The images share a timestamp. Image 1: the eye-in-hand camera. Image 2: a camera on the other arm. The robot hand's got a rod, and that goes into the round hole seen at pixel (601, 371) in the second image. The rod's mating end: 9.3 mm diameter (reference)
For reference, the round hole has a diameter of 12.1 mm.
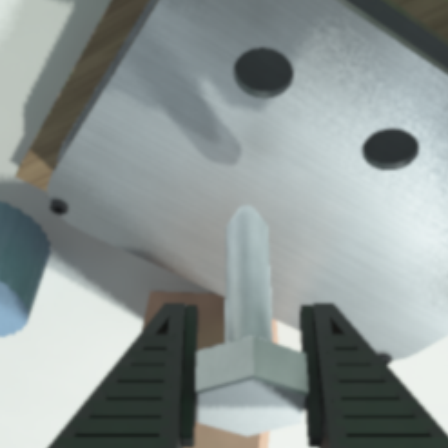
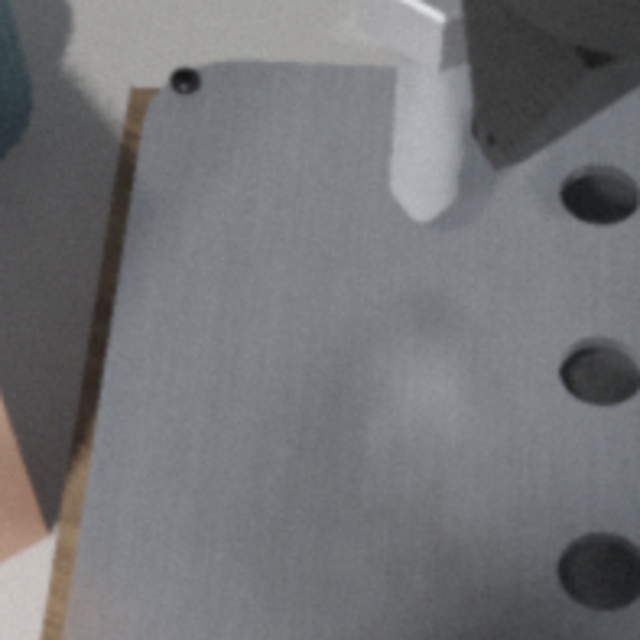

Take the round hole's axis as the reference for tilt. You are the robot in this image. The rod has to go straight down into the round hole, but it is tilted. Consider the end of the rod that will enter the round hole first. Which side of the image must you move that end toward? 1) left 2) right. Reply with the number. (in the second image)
2

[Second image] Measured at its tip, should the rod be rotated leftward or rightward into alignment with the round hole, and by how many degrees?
Rightward, 4°

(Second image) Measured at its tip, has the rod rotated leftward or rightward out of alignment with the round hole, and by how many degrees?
Leftward, 4°

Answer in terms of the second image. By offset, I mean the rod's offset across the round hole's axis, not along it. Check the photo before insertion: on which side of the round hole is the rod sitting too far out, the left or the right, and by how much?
The left, 26.5 mm

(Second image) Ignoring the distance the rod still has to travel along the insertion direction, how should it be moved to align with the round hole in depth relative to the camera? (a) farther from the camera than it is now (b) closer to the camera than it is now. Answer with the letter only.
b

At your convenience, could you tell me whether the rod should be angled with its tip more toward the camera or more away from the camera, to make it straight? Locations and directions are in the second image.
Toward
